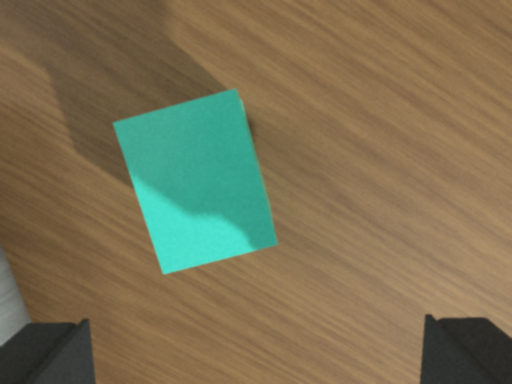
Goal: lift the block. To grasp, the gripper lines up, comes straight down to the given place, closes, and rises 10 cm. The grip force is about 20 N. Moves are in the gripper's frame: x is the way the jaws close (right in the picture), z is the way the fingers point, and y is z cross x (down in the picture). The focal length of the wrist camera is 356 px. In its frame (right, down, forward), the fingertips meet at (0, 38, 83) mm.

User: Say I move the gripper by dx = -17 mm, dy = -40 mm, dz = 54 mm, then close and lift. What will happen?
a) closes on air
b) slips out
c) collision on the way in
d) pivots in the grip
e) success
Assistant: e

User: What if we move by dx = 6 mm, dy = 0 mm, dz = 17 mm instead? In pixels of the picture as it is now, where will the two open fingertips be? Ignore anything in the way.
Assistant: (142, 318) and (415, 315)

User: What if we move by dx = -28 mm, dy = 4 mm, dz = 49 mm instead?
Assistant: (77, 284) and (282, 282)

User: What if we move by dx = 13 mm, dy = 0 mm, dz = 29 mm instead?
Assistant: (175, 298) and (418, 295)
